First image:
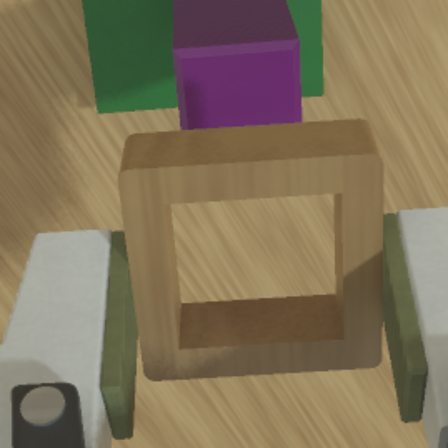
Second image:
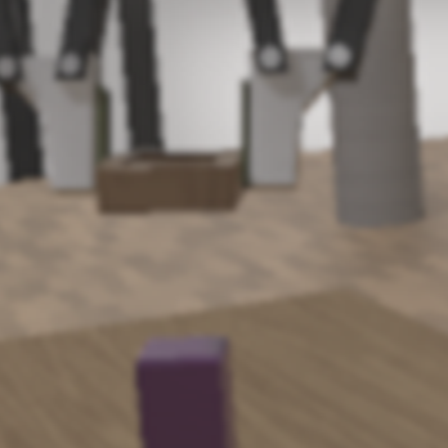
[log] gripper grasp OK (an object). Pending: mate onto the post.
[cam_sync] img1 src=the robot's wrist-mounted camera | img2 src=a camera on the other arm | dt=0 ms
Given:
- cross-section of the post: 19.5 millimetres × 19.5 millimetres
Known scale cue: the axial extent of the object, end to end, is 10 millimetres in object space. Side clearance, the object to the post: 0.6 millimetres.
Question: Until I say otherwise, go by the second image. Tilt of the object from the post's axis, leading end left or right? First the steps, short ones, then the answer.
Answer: Leading end at [174, 202]
10 mm back along its center line: [173, 158]
If it were straight, that would be at [171, 158]
The difference has a component of 1.7 px right
At about 4.46 px/mm, that's 1.7 / 4.46 = 0.4 mm
Its rear end leans asin(0.4 / 10) = 2° that way, so its leading end points left
Answer: left
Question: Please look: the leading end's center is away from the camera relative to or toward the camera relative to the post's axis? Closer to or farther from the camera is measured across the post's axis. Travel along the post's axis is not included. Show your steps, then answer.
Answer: The second image: leading end at [174, 202], post at [182, 346]
The first image: leading end at [254, 232], post at [240, 106]
Let g be the gap along the axis, d the offset away from the second image's camera, and s the offset to the right in the second image
s ≈ 1.0 mm
In the second image it looks 32.4 mm out along the axis: 0.97 g + 0.26 d = 32.4
In the first image it looks 16.3 mm out along the axis: 0.38 g + 0.92 d + 0.07 s = 16.3
Solving: g = 32.2 mm, d = 4.3 mm
Answer: away
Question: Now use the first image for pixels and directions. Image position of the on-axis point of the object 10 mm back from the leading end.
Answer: [256, 273]
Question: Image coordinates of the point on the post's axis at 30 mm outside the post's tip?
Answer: [253, 193]
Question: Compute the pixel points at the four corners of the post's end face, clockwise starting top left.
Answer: [181, 58], [292, 49], [296, 151], [190, 159]
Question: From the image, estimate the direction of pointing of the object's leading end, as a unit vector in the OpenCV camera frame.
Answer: [-0.01, -0.47, 0.88]
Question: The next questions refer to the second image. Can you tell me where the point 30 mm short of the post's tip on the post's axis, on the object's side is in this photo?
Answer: [171, 216]
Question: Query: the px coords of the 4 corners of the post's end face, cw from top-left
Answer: [150, 338], [223, 335], [215, 355], [139, 358]
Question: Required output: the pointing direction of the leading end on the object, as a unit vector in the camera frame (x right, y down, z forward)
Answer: [0.04, 0.99, 0.16]
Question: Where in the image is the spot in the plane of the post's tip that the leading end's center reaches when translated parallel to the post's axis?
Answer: [186, 341]
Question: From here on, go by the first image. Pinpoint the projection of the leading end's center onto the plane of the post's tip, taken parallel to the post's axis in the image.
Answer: [240, 132]
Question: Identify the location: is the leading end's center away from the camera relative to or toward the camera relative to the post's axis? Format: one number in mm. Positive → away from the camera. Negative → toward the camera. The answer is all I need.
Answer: 4.4
